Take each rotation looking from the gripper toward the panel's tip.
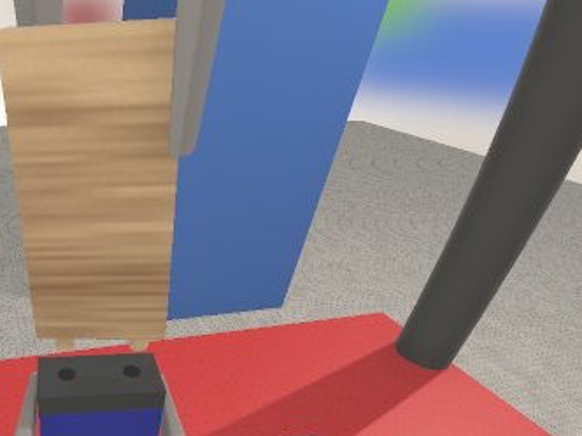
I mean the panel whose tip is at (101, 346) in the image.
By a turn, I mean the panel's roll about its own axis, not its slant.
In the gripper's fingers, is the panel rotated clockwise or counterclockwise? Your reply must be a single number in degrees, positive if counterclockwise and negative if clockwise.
30
